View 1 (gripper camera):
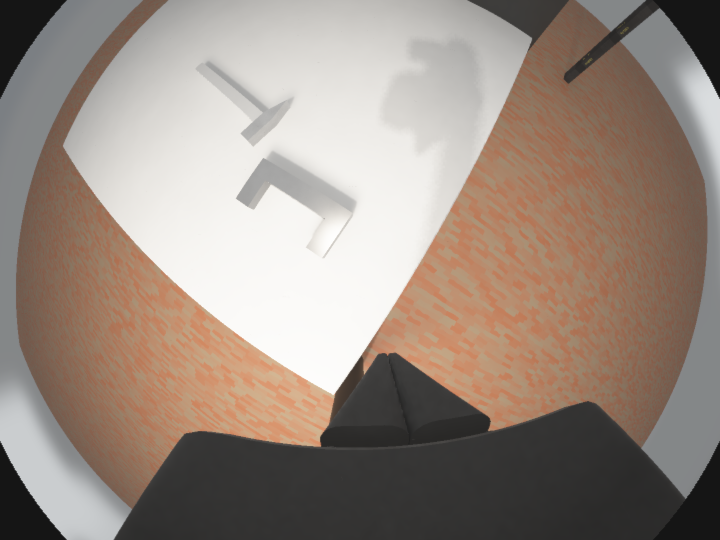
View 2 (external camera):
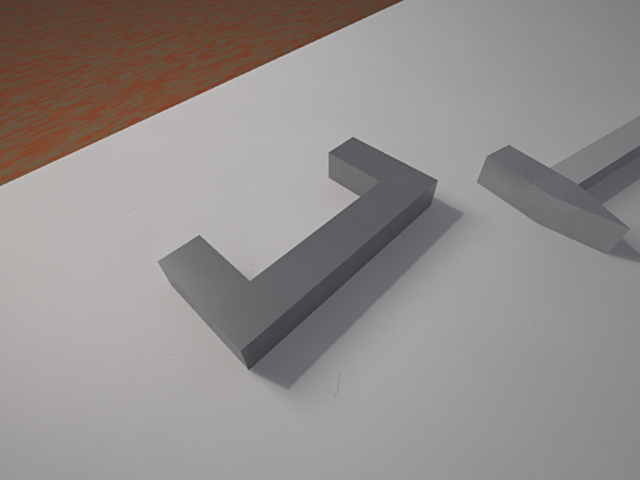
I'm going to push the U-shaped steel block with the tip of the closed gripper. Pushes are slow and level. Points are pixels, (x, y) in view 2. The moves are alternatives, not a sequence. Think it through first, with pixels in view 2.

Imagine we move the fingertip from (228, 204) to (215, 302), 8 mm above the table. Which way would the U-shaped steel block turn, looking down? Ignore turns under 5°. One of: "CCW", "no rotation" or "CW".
Center of mass: (322, 238)
Looking along the push, its line passes 53 mm right of the center of mass.
Pushing on the right turns it counterclockwise.
Answer: CCW

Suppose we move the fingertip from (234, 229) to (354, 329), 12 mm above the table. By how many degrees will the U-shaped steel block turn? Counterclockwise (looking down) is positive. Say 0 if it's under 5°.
Center of mass: (322, 238)
Looking along the push, its line passes 29 mm right of the center of mass.
Pushing on the right turns it counterclockwise.
Answer: 34

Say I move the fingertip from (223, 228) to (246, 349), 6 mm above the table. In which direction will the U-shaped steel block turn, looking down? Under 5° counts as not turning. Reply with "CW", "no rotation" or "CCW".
Center of mass: (322, 238)
Looking along the push, its line passes 50 mm right of the center of mass.
Pushing on the right turns it counterclockwise.
Answer: CCW
